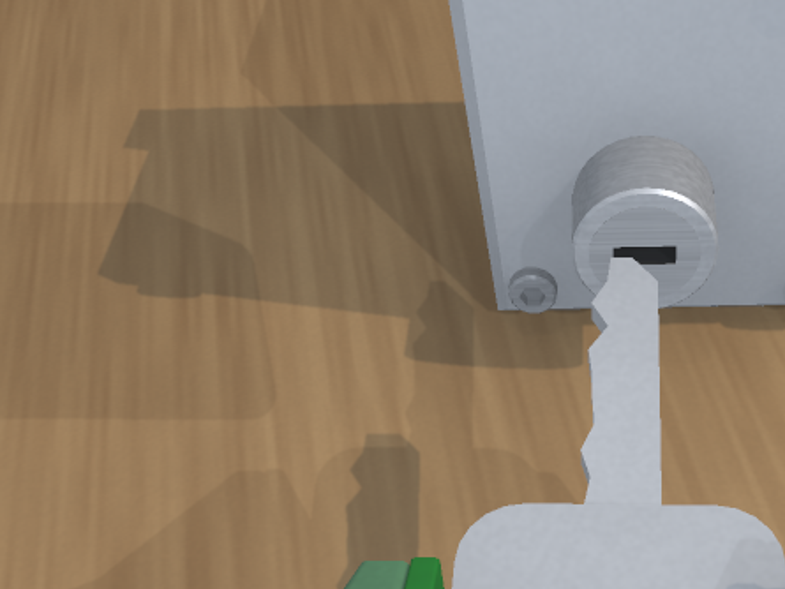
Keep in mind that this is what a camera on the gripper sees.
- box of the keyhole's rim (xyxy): [613, 245, 676, 265]
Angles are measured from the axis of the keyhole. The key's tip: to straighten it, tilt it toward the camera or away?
Away, by 6°.
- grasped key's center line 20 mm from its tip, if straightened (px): (622, 418)
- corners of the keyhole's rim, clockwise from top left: (613, 247), (676, 245), (675, 263), (613, 265)
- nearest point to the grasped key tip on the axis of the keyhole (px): (647, 343)
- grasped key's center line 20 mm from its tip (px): (620, 433)
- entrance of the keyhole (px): (644, 255)
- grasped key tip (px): (621, 266)
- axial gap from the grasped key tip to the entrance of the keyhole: 14.2 mm
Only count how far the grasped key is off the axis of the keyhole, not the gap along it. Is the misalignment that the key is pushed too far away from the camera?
No
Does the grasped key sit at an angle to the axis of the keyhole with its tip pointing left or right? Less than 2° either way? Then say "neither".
neither
